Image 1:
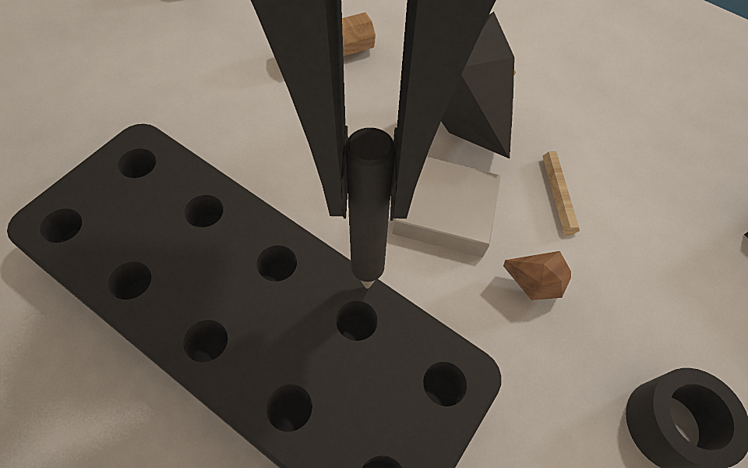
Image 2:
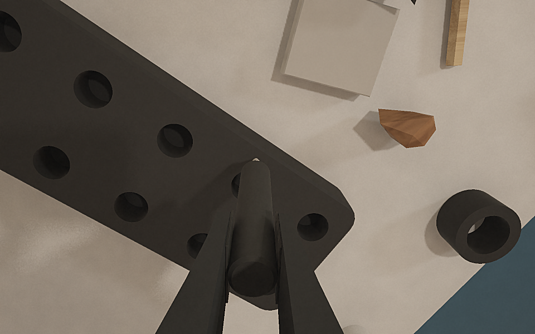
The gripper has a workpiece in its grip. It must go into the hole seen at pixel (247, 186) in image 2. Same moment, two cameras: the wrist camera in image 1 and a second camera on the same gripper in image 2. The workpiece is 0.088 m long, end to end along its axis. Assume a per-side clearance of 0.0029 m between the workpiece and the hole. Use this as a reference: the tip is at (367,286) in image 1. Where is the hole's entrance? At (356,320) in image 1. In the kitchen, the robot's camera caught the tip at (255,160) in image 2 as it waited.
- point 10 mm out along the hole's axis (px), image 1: (358,311)
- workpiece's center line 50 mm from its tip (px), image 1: (368,221)
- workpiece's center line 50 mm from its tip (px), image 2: (254,208)
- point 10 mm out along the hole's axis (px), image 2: (248,195)
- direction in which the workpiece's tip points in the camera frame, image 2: [-0.01, -0.34, 0.94]
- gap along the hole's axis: 1 mm
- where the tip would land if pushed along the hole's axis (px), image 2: (255,159)
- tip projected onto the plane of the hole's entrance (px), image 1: (367,287)

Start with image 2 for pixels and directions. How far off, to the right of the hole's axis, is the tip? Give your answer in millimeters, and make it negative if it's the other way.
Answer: 5

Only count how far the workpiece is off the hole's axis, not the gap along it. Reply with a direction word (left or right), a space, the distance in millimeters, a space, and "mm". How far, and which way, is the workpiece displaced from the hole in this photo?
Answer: right 5 mm

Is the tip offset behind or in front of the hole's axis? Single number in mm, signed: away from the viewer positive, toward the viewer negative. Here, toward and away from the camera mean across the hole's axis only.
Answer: -13

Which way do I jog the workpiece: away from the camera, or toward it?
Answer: away
